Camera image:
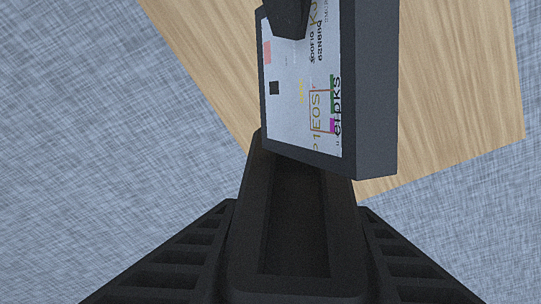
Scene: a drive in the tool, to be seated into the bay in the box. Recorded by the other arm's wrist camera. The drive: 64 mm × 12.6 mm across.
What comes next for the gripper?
Tilt the drive's rear end 7° to the right and 20° toward the viewer, pivoting on its leading end. Twist it 26° clockwise, as seen from its rear end. Shift the drive 4.7 mm to the left and 2.7 mm toward the viewer. Then push it straight in.

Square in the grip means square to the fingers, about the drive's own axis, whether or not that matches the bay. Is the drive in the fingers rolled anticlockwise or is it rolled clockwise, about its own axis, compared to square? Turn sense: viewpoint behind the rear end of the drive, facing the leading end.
clockwise

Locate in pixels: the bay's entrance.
(297, 192)

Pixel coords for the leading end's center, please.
(314, 158)

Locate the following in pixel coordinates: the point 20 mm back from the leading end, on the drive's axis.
(312, 97)

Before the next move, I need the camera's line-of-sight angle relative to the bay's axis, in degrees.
54°

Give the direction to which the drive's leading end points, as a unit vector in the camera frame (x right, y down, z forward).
[0.04, 0.98, 0.18]

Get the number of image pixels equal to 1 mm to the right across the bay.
2.9

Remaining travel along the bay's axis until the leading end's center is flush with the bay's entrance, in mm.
12.2 mm

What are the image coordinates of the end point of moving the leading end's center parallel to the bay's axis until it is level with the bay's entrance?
(311, 189)

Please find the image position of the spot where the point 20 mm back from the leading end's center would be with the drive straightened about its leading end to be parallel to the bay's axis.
(320, 101)
